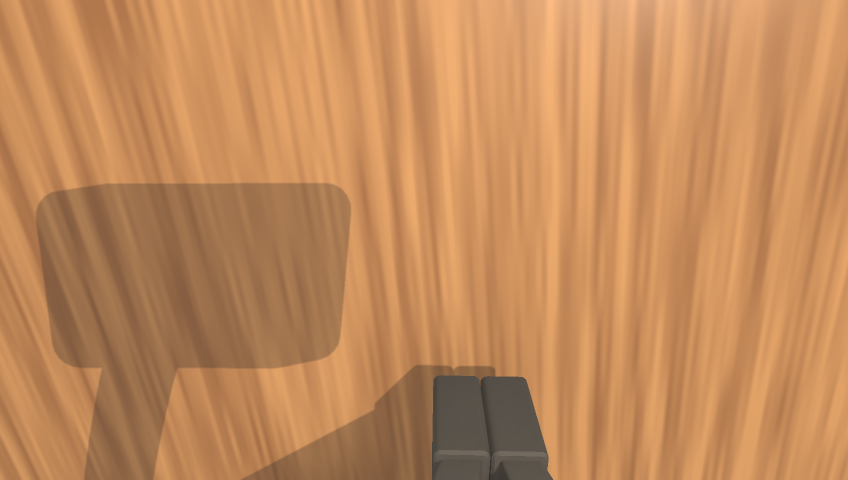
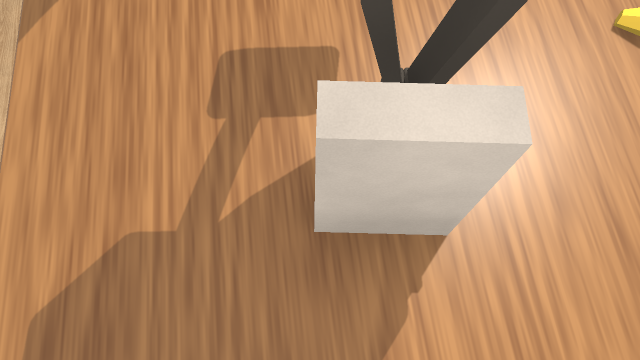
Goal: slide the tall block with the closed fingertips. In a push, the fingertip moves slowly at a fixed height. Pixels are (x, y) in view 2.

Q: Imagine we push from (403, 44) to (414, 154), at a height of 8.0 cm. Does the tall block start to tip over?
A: Yes.
